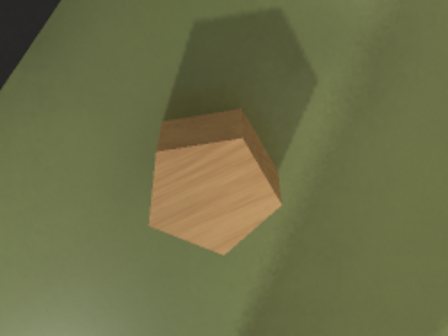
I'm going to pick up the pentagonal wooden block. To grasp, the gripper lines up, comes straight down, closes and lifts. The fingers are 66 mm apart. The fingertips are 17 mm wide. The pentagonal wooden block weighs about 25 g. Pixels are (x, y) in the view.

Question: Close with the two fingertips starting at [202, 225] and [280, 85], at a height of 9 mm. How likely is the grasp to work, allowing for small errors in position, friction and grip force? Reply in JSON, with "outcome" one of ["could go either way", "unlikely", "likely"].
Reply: {"outcome": "could go either way"}
